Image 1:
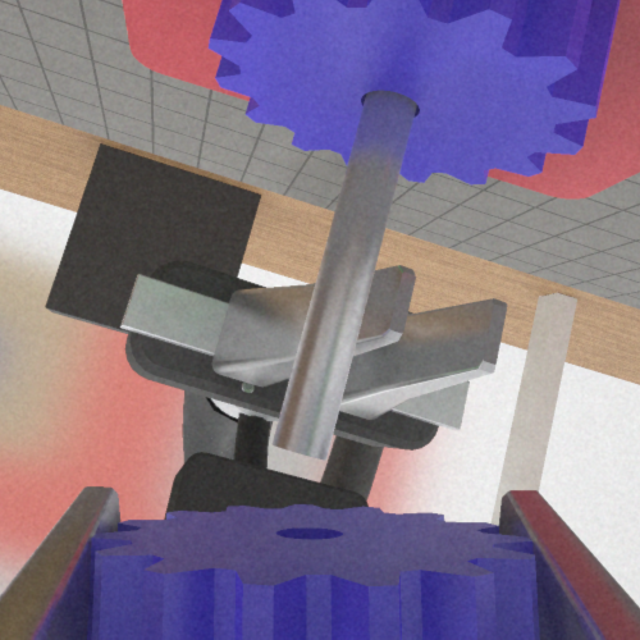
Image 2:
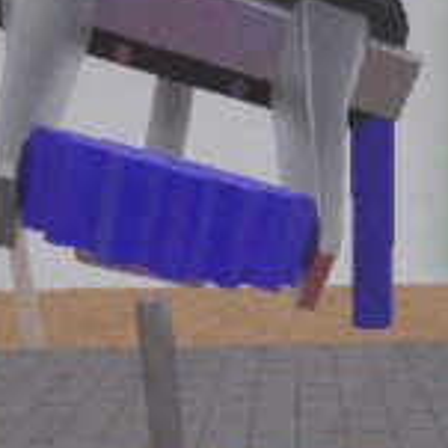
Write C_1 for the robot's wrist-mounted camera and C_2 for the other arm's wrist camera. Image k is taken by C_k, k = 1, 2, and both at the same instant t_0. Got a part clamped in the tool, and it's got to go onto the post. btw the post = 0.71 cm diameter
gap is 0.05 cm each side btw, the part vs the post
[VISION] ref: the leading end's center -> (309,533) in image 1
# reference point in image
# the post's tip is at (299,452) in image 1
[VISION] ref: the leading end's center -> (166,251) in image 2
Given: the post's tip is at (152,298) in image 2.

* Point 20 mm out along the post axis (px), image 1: (255,616)
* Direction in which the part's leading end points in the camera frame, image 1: [0.00, -0.99, 0.17]
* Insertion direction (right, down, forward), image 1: [0.27, -0.95, 0.17]
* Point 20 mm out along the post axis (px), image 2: (141,192)
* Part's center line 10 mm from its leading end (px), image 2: (176,199)
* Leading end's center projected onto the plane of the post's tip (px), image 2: (171,296)
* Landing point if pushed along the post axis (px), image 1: (327,460)

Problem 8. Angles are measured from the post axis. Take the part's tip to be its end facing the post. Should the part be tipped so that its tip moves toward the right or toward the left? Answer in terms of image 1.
Its tip should move toward the right.

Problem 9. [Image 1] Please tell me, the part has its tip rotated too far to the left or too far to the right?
Too far to the left.

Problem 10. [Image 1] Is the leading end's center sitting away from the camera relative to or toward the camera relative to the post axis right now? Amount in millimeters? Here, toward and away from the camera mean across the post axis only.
Can't tell exactly from this view: probably between 4 mm toward and 8 mm away. A closer look or another angle would help.

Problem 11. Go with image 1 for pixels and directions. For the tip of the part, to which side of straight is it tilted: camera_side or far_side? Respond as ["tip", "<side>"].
["tip", "camera_side"]

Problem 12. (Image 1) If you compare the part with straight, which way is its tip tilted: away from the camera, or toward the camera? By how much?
Toward the camera, 2 degrees

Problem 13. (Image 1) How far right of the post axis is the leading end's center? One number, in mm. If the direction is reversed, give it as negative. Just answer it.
4

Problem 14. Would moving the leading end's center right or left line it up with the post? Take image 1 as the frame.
Left

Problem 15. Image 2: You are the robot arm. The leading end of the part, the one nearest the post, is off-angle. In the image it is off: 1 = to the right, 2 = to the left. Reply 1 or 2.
2

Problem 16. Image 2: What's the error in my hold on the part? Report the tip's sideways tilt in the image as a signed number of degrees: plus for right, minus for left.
-15°
